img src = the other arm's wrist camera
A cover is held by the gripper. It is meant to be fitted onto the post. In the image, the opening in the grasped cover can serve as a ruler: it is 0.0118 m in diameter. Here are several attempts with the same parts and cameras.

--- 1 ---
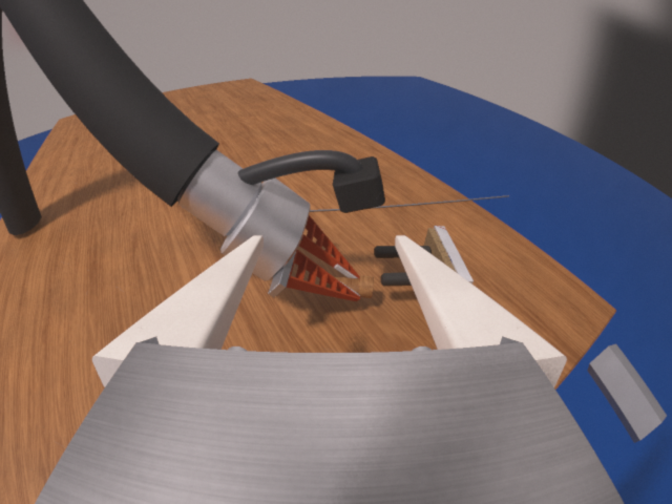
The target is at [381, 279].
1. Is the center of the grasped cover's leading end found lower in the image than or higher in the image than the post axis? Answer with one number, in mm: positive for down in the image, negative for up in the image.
+6.6
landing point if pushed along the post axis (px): [379, 287]
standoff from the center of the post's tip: 6.7 mm

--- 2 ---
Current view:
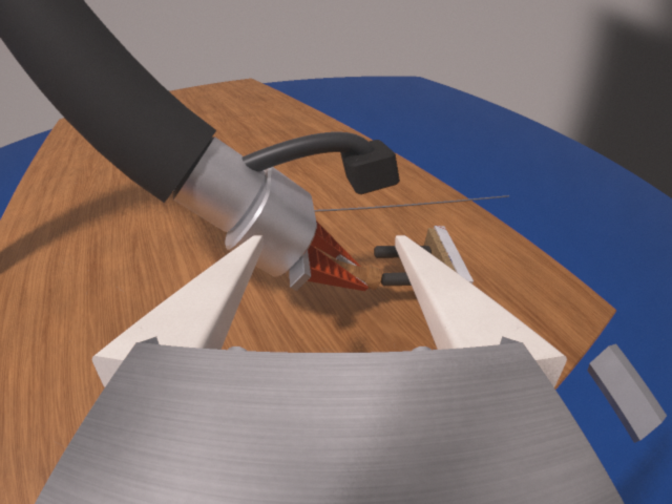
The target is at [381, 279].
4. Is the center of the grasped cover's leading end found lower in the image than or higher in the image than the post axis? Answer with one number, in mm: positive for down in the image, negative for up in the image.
-0.3
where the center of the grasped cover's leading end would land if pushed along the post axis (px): [381, 279]
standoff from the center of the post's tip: 3.4 mm

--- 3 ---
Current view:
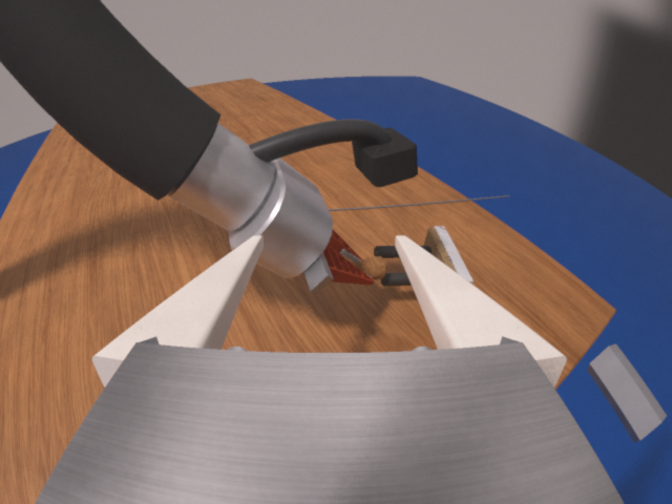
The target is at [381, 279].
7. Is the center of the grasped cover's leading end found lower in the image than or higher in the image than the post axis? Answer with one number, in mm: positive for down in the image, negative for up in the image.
-9.9
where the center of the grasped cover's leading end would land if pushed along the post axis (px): [384, 267]
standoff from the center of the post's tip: 3.1 mm

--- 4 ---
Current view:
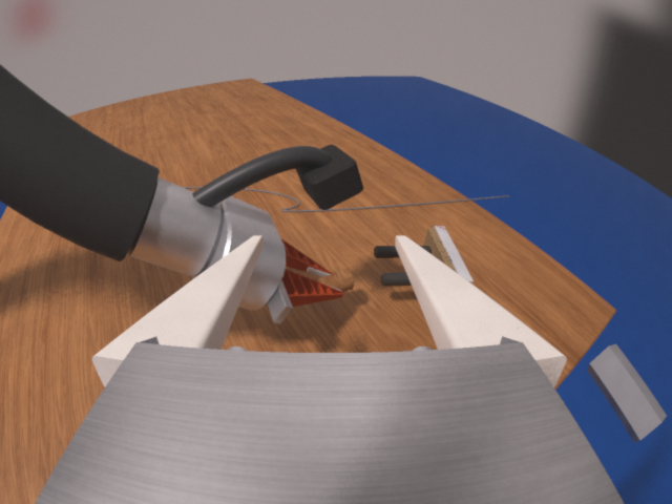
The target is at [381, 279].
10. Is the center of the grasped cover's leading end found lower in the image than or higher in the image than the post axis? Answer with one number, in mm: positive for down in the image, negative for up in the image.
-1.4
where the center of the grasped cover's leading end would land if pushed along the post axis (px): [381, 278]
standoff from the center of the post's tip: 27.9 mm

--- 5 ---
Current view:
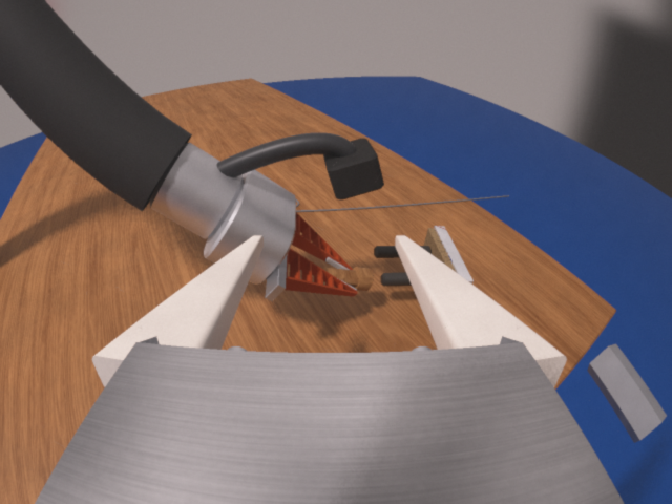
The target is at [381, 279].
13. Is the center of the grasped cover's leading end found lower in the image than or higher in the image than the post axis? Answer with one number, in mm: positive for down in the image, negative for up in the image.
-0.1
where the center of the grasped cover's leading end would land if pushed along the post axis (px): [383, 279]
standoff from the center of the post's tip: 13.5 mm

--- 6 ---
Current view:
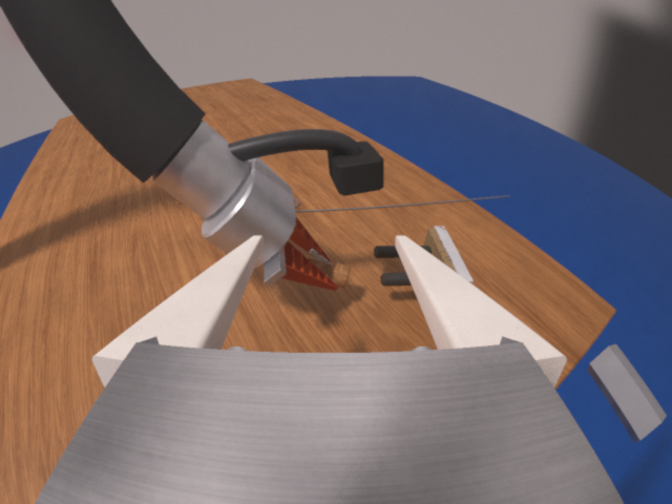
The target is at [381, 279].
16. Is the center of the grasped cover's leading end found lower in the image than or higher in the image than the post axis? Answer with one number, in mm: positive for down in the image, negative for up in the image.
-2.3
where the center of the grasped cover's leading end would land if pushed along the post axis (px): [381, 276]
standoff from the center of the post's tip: 29.2 mm

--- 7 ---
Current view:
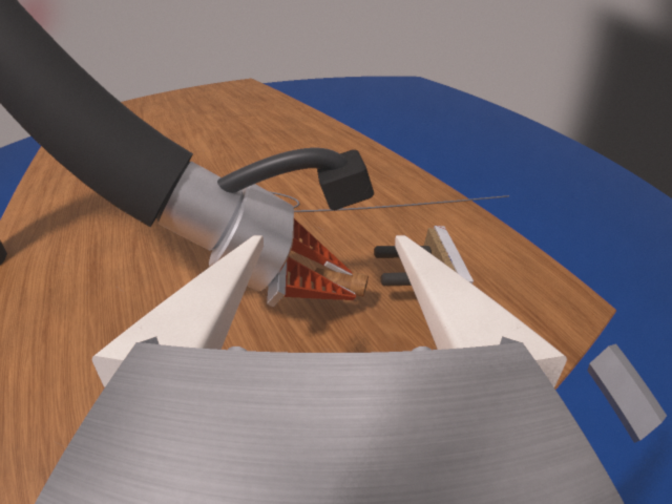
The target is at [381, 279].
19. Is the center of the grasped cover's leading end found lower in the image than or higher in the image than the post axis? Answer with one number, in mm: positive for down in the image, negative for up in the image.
+5.4
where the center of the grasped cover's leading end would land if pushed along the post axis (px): [381, 285]
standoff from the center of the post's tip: 13.6 mm

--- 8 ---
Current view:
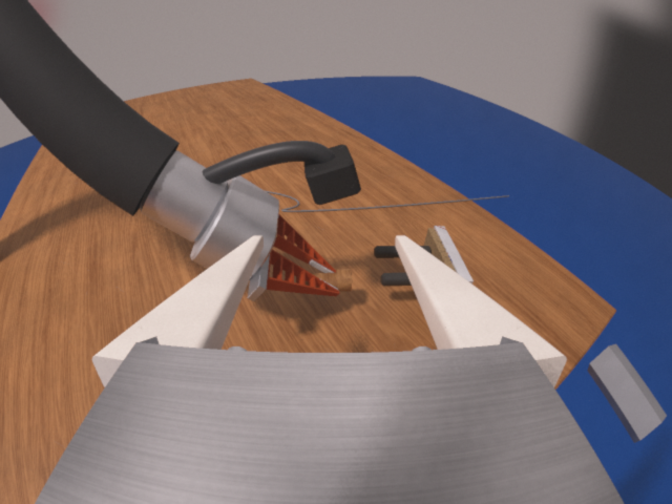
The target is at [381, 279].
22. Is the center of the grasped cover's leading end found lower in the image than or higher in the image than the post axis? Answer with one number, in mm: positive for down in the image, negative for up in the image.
0.0
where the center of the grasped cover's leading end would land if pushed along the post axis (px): [381, 279]
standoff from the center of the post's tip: 26.9 mm
